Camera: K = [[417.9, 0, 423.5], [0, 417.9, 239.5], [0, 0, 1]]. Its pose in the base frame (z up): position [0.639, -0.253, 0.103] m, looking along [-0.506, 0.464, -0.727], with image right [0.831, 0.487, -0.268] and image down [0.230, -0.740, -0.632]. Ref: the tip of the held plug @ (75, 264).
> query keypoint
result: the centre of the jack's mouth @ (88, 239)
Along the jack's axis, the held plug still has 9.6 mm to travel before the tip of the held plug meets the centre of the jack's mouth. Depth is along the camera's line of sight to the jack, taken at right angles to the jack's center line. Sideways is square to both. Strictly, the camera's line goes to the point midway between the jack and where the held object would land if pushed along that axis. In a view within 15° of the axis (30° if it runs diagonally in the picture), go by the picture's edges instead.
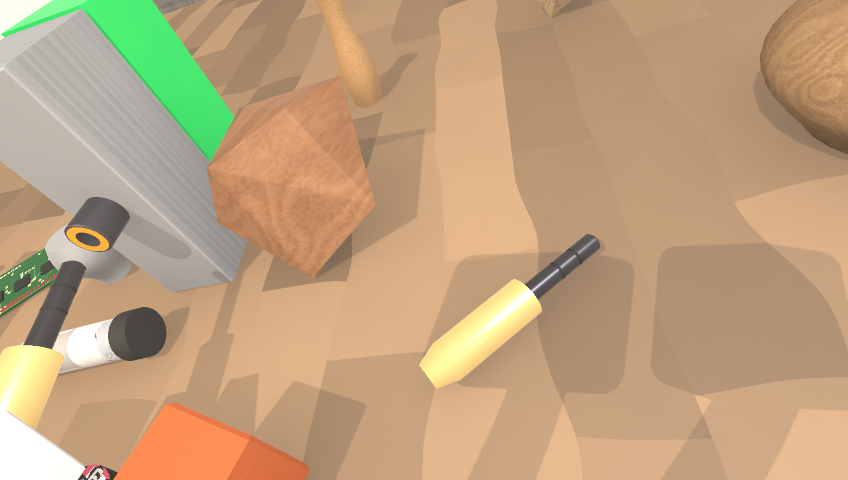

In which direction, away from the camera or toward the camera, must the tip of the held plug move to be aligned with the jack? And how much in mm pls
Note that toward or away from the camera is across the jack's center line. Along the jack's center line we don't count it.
toward, 0.5 mm
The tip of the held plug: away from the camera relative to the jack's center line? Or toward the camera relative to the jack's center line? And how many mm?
away, 0.5 mm
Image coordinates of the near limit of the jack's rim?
(91, 234)
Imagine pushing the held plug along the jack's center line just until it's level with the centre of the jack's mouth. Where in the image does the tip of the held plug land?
(90, 241)
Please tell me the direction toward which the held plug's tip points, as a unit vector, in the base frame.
[-0.59, 0.80, 0.10]
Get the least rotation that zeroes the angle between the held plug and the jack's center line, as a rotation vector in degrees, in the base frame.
[-5, -3, -5]
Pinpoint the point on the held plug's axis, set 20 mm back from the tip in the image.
(49, 322)
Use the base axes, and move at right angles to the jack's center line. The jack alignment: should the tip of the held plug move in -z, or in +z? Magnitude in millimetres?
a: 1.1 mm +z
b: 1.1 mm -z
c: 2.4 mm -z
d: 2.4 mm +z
a
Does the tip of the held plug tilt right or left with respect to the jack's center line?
left
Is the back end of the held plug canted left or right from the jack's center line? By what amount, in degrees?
right, 8°
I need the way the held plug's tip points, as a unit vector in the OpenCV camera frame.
[-0.12, -0.79, 0.60]
